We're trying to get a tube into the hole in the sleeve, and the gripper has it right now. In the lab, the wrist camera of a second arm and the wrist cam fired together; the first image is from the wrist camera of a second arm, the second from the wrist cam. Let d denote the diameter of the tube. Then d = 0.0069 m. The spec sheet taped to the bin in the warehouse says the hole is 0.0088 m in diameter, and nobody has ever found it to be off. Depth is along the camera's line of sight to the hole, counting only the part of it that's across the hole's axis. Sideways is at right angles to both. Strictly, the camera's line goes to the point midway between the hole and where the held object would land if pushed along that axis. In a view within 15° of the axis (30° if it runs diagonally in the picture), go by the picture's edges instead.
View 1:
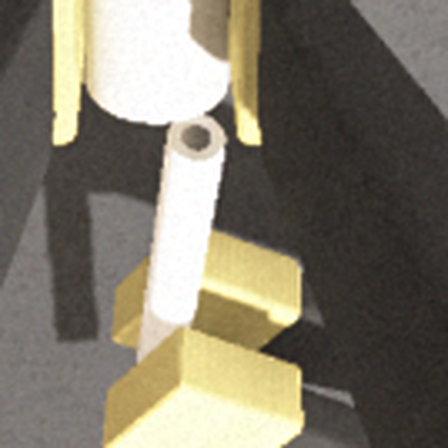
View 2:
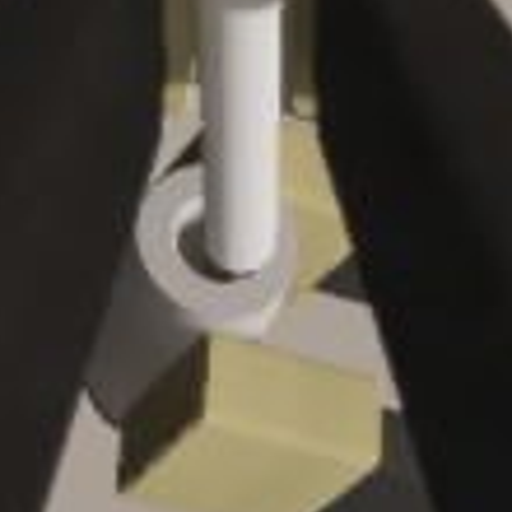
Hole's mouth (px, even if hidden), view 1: (156, 76)
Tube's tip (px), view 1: (196, 137)
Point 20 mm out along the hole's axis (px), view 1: (157, 207)
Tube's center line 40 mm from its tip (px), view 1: (168, 312)
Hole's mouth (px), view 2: (218, 239)
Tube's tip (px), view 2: (239, 240)
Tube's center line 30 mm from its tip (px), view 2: (239, 38)
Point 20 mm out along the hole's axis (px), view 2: (268, 137)
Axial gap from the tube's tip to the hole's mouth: 8.8 mm
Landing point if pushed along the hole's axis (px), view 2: (218, 282)
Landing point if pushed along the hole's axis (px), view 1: (197, 77)
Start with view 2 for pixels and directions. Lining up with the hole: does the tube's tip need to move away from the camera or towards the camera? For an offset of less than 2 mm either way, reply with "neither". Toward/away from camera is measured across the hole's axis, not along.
Away
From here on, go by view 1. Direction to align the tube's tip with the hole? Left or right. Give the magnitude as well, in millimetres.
Left, 4.7 mm
